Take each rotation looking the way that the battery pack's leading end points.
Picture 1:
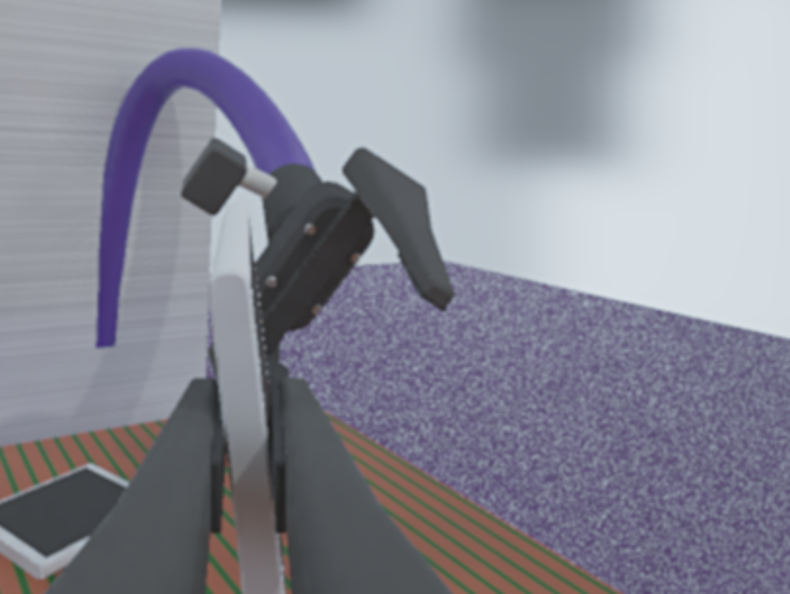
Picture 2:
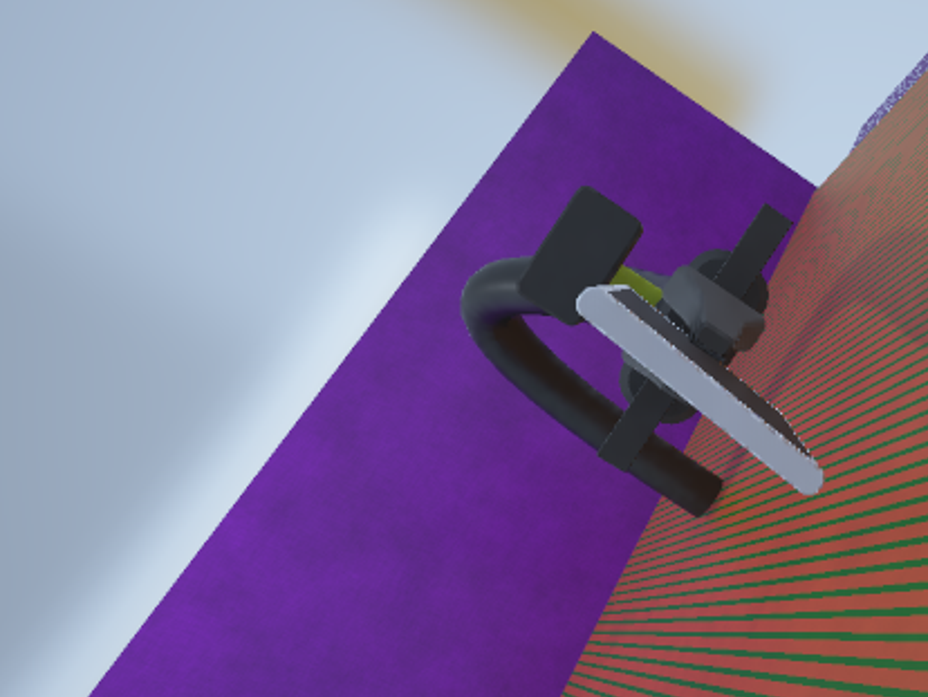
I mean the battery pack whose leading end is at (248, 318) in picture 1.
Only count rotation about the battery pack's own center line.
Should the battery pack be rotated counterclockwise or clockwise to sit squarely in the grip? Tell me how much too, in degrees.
clockwise, 6 deg
